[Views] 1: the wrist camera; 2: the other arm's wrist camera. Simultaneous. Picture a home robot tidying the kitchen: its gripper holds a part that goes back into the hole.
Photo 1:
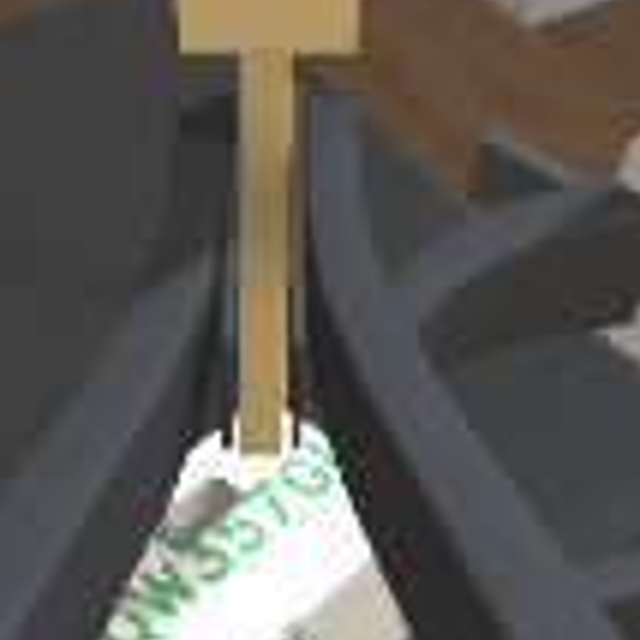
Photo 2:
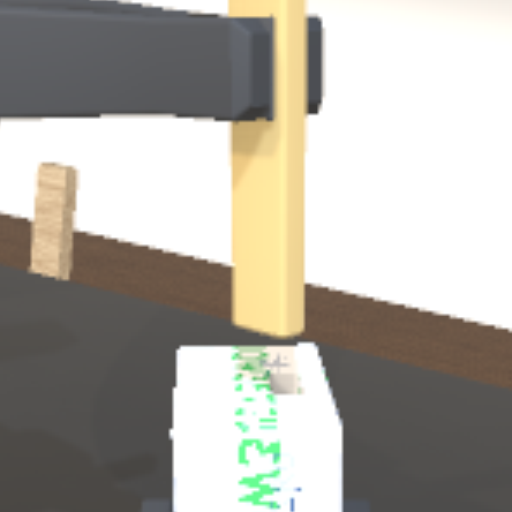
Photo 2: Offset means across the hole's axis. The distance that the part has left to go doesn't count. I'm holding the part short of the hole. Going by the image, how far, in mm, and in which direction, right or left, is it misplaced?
3 mm, left
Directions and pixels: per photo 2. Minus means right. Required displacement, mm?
-3 mm
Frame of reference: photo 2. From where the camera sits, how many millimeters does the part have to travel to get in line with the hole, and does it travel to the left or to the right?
3 mm, to the right
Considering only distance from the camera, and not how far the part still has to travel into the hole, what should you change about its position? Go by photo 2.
Move it farther from the camera
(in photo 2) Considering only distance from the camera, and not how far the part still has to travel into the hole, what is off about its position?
It is too close to the camera
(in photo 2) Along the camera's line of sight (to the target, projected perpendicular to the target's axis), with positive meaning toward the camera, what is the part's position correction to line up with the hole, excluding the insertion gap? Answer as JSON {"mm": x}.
{"mm": -7}
